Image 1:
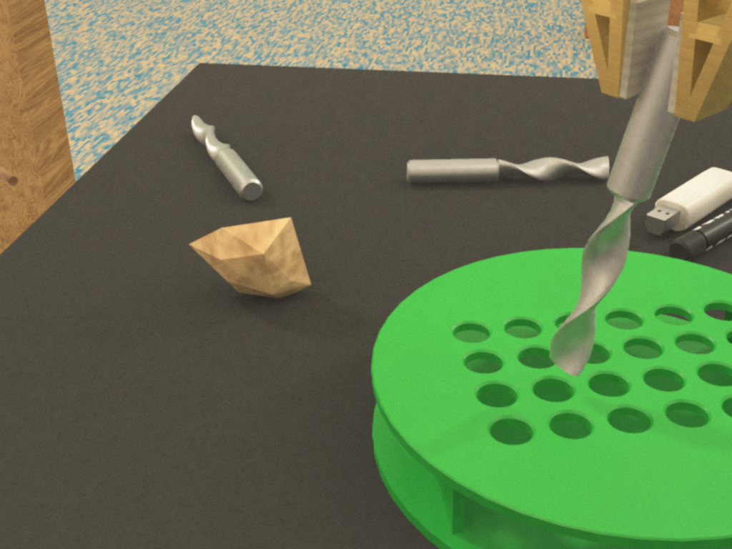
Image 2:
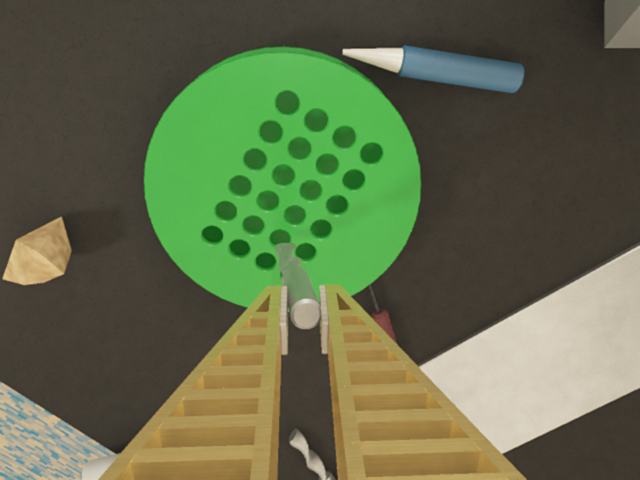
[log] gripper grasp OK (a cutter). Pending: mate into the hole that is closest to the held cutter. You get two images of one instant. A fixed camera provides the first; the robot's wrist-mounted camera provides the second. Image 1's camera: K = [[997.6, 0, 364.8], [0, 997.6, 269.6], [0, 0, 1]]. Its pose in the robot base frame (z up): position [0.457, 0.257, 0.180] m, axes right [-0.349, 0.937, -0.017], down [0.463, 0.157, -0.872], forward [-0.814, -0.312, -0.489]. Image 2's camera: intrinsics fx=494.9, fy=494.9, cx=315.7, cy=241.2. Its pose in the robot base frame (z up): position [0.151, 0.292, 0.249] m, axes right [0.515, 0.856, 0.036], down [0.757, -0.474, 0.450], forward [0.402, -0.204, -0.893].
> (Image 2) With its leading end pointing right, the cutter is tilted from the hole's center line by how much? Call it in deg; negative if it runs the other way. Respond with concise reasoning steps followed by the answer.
Leading end at (285, 247)
50 mm back along its center line: (295, 279)
If it were straight, that would be at (283, 305)
The difference has a component of 10.8 px right
At about 2.54 px/mm, that's 10.8 / 2.54 = 4.3 mm
Its rear end leans asin(4.3 / 50) = 5° that way, so its leading end points left
Final answer: -5
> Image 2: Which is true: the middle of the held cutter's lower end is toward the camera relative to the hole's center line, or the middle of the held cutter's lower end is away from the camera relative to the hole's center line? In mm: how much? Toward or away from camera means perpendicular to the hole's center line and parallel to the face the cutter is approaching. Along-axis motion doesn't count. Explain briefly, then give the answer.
Image 2: leading end at (285, 247), hole at (280, 239)
Image 1: leading end at (564, 365), hole at (553, 388)
Let g be the gap along the axis, d the offset away from image 2's camera, and s the offset to the right in image 2
s ≈ 2.9 mm
In image 2 it looks 3.7 mm out along the axis: 0.45 g + 0.89 d - 0.01 s = 3.7
In image 1 it looks 6.1 mm out along the axis: 0.81 g - 0.42 d - 0.4 s = 6.1
Solving: g = 8.8 mm, d = -0.3 mm
Final answer: Toward, 0.3 mm
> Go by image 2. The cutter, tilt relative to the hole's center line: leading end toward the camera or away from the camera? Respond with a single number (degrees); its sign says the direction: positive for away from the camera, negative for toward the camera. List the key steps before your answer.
Leading end at (285, 247)
50 mm back along its center line: (295, 279)
If it were straight, that would be at (283, 305)
The difference has a component of 24.5 px toward the camera
At about 2.15 px/mm, that's 24.5 / 2.15 = 11.4 mm
Its rear end leans asin(11.4 / 50) = 13° that way, so its leading end points away from the camera
Final answer: 13
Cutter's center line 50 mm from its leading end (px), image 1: (629, 186)
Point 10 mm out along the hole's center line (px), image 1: (556, 356)
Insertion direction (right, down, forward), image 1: [0.02, 0.87, 0.49]
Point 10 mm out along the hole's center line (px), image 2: (279, 248)
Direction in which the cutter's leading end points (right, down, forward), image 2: [-0.14, -0.24, 0.96]
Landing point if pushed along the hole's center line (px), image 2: (285, 239)
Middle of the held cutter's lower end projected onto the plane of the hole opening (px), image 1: (561, 393)
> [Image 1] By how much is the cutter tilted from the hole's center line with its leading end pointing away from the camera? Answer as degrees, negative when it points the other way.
-6
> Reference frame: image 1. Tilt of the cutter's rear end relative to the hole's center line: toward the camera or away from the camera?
Away
